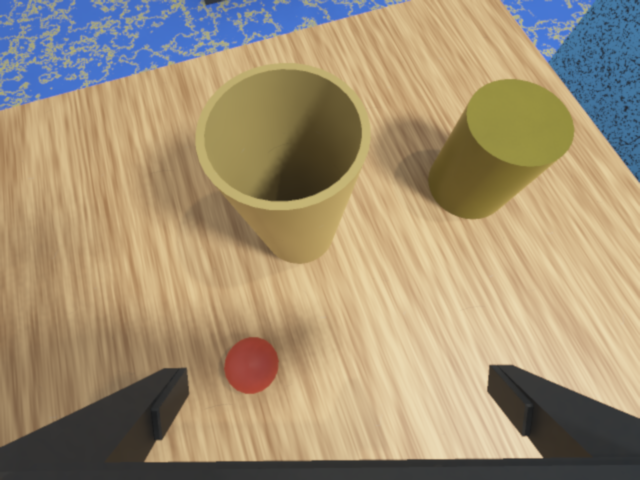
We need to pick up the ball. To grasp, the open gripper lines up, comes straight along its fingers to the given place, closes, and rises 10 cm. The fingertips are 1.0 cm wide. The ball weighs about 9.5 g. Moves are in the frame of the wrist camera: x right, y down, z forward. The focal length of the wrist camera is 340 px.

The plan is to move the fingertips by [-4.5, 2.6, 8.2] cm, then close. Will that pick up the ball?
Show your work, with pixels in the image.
Open fingertips: [165, 367] and [340, 365]
Their height above the table: 1.6 cm
Way in: clear.
The fingers overlap it by 1.5 cm from their tips.
Width at the pads: 3.0 cm
Once gripped, the pads press on it head-on.
Weight: about 9.5 g
Center of mass: [251, 364]
The pads can hold that.
Answer: Yes
